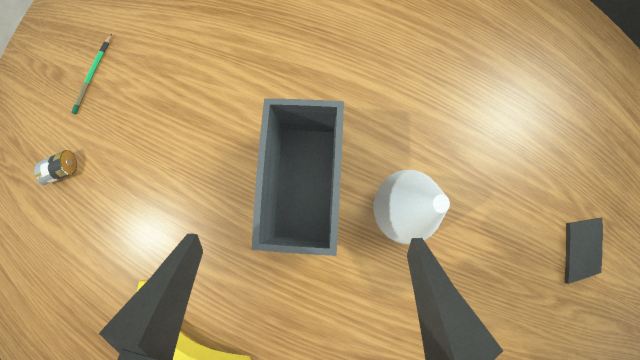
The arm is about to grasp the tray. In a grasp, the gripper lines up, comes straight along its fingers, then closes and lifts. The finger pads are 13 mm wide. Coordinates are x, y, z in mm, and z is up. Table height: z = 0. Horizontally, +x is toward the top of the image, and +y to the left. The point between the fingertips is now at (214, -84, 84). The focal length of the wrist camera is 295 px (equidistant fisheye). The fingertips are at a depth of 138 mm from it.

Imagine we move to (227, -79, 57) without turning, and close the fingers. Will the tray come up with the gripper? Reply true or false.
true

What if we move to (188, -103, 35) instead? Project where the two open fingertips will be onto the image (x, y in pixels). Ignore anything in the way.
(257, 275) and (414, 275)

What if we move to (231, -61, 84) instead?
(161, 208) and (362, 213)

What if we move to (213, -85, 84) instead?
(201, 244) and (410, 249)

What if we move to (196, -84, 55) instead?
(220, 268) and (394, 272)

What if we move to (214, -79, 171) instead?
(57, 263) and (498, 287)

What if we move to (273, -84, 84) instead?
(204, 128) and (405, 129)

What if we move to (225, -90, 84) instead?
(210, 222) and (420, 225)
